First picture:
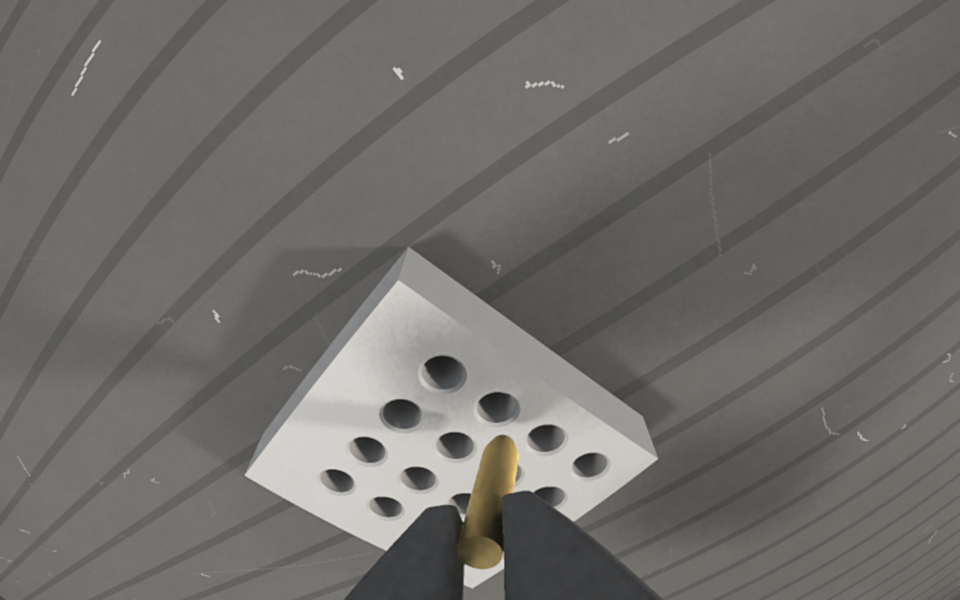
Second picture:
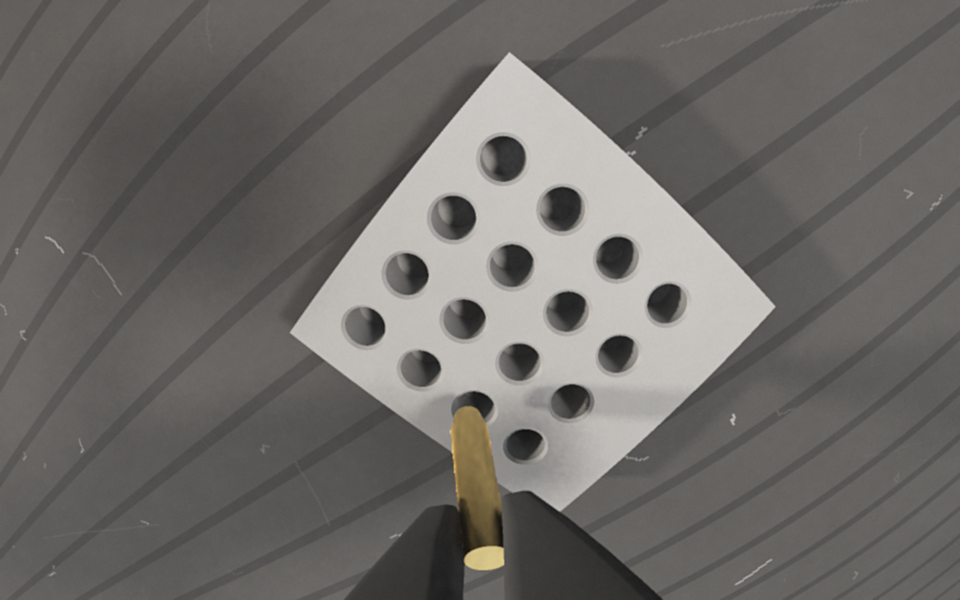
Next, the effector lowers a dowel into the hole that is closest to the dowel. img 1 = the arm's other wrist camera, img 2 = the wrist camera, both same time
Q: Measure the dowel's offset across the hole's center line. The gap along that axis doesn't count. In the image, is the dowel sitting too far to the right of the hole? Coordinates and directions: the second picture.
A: No
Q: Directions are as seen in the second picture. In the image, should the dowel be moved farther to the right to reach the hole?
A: Yes
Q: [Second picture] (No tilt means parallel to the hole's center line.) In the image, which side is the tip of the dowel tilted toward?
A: Left
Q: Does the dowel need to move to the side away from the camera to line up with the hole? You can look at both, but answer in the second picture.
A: Yes
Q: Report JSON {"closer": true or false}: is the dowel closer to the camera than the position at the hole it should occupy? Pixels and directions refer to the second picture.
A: {"closer": true}
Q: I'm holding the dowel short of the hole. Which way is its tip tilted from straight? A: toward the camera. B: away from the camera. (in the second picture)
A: A
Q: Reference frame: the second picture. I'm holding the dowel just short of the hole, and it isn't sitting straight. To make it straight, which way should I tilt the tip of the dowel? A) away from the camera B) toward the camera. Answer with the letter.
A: A
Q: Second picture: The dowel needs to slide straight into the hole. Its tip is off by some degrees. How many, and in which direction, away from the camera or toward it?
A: 11 degrees, toward the camera.
